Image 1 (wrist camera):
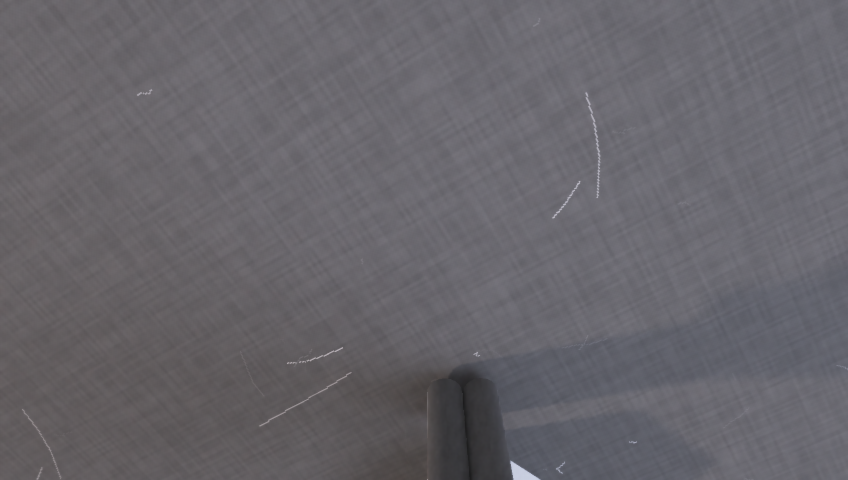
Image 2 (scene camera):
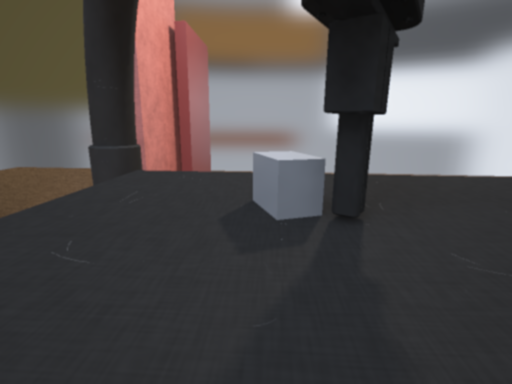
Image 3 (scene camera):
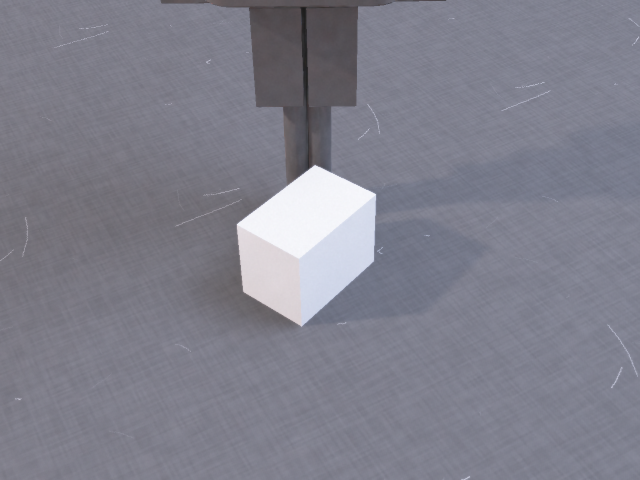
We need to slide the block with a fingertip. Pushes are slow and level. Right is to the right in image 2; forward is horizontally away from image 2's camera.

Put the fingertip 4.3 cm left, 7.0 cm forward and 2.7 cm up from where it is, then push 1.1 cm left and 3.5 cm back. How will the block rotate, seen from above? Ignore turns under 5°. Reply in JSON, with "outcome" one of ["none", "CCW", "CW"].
{"outcome": "CCW"}
